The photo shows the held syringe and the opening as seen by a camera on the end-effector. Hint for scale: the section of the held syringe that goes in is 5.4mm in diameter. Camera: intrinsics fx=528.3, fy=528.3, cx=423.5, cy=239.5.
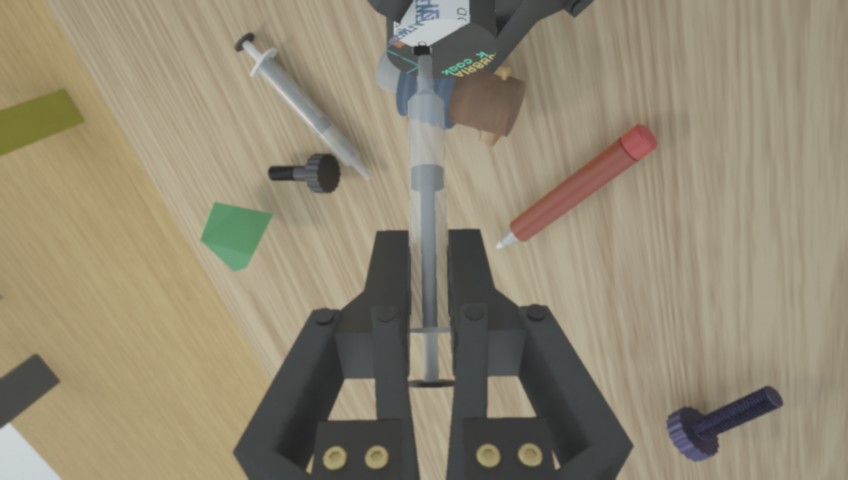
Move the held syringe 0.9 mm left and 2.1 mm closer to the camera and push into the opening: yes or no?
Yes. It's already straight, so go ahead.
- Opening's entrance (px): [421, 50]
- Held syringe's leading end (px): [424, 58]
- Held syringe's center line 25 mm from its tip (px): [426, 130]
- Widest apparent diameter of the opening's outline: 21 px
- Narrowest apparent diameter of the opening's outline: 11 px
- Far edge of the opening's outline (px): [422, 56]
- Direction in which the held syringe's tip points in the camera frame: [-0.02, -0.98, 0.19]
